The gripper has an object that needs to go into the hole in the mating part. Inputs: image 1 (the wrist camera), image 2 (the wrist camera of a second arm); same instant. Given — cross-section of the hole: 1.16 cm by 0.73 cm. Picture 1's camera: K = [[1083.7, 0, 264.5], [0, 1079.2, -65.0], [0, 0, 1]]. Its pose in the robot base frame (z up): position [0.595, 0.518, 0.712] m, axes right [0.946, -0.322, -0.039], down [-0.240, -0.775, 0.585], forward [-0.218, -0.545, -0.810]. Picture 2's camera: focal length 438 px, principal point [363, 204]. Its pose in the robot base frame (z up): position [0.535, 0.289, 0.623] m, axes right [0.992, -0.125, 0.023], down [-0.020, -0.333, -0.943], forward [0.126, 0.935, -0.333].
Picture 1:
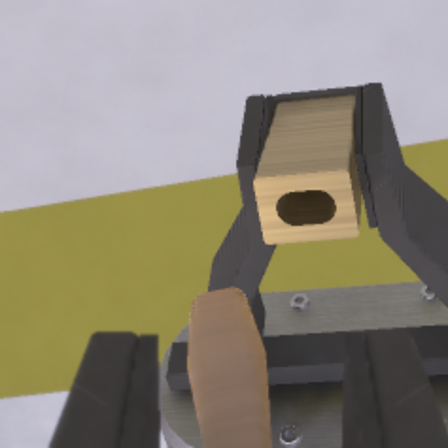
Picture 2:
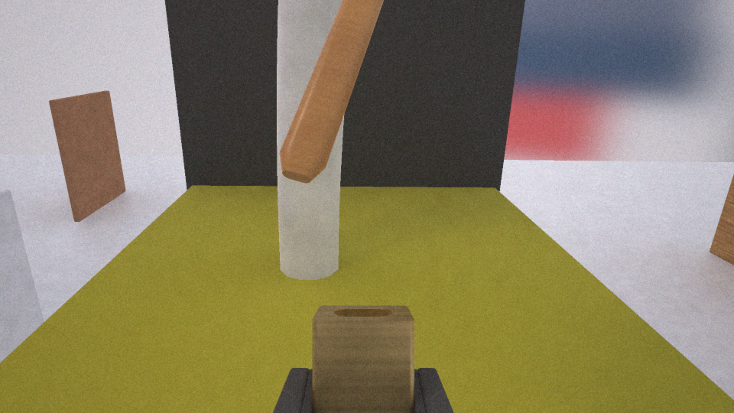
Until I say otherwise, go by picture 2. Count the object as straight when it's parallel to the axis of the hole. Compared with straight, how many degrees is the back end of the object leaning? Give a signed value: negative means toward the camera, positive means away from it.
+24.4°
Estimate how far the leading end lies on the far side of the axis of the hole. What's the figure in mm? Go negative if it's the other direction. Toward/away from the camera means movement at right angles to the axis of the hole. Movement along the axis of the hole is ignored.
-1.3
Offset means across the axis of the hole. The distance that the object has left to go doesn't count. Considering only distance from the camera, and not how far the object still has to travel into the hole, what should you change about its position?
Move it farther from the camera
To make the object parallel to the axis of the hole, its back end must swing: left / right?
left
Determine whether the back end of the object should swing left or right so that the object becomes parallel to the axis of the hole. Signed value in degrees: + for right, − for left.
-16.1
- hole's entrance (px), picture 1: [306, 207]
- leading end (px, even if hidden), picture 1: [218, 303]
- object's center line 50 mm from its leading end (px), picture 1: [225, 352]
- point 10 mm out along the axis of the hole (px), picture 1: [300, 235]
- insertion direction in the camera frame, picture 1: [0.13, -0.25, 0.96]
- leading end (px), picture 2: [296, 176]
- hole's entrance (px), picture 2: [363, 312]
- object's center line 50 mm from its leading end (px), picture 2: [360, 6]
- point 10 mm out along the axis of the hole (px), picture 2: [363, 261]
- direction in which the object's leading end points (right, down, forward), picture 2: [-0.25, 0.86, -0.45]
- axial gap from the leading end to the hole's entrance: 26.4 mm
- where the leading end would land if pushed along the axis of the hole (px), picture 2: [295, 315]
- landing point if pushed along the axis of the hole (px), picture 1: [242, 224]
